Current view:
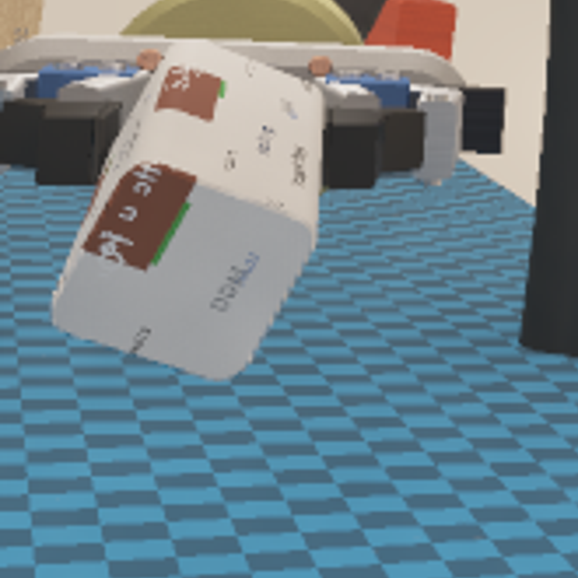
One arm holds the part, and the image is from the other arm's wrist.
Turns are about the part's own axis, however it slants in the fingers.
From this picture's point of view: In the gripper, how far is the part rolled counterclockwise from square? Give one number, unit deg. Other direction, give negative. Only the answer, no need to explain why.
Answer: -22.6
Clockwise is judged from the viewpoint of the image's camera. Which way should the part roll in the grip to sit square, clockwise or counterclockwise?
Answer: Counterclockwise
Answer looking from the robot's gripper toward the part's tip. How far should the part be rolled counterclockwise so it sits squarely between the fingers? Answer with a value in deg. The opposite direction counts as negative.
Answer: -22.6
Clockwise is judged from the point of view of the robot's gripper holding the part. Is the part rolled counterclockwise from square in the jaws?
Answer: Yes
